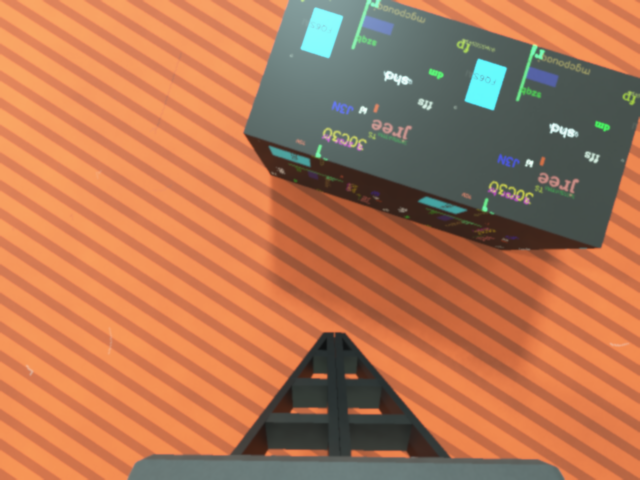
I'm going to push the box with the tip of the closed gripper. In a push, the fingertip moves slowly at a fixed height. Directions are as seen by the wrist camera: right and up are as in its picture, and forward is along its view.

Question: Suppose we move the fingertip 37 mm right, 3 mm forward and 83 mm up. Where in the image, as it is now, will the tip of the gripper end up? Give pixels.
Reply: (414, 156)

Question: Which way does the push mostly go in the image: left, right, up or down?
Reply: up

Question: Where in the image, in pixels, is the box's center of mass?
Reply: (420, 138)

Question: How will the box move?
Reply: It slides along with almost no turn.

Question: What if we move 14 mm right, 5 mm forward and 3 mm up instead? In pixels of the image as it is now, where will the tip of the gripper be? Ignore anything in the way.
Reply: (362, 330)

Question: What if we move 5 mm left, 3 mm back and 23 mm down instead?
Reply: (322, 393)

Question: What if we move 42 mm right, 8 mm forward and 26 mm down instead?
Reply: (420, 388)

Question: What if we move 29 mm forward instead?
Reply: (331, 322)

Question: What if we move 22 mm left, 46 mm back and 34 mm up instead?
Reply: (269, 274)

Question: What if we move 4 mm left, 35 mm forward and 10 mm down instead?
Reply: (323, 337)

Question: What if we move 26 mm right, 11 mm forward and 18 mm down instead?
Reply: (387, 369)
